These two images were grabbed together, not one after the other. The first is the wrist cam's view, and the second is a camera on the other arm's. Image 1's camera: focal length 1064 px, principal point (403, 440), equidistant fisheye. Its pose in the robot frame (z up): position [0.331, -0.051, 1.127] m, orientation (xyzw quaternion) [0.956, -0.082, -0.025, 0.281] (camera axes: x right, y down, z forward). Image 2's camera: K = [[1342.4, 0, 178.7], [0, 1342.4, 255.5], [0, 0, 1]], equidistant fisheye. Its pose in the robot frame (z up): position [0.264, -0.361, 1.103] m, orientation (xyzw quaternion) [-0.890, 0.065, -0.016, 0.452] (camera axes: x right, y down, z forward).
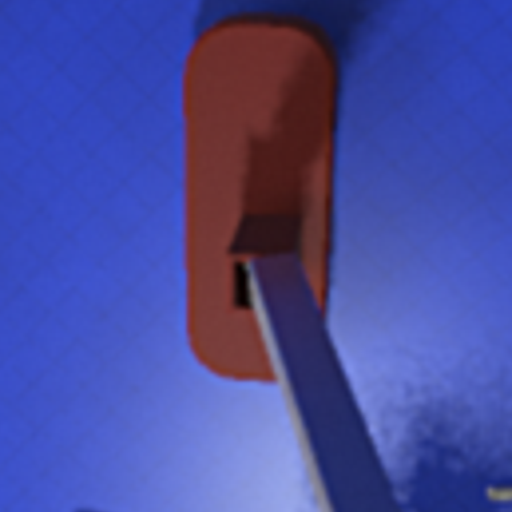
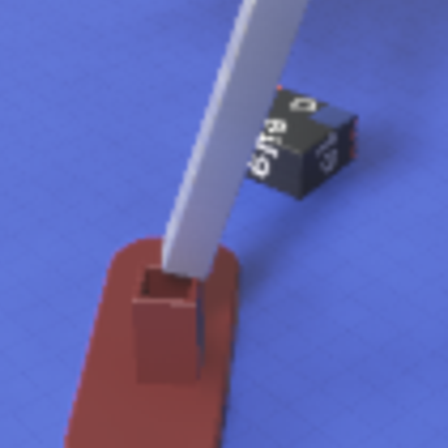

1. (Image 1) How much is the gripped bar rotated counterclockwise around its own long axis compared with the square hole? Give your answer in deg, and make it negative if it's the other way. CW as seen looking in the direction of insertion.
+5
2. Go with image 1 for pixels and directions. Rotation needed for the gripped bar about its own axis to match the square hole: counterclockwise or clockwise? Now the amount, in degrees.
5° clockwise
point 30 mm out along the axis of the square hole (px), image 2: (162, 163)
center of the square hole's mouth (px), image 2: (167, 282)
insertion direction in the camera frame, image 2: [0.03, 0.81, 0.59]
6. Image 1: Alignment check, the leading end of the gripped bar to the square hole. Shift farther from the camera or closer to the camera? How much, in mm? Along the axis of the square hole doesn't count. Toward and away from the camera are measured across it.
4 mm farther
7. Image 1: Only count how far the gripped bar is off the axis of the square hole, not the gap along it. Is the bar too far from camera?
No
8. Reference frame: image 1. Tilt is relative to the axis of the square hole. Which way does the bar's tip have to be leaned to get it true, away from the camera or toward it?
Away
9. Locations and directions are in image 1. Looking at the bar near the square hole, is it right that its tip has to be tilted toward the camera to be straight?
No
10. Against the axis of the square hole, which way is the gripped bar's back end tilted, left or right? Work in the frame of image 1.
right
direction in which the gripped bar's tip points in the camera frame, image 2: [-0.24, 0.70, 0.68]
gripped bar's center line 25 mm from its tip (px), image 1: (299, 345)
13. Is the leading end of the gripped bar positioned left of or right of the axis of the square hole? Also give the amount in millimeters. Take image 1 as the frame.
3 mm right
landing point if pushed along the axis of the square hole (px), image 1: (276, 270)
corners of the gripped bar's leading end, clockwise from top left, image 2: (163, 238), (208, 247), (207, 280), (161, 270)
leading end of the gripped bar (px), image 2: (185, 259)
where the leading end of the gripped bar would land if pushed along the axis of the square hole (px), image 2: (185, 272)
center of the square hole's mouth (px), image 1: (259, 285)
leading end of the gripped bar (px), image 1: (274, 277)
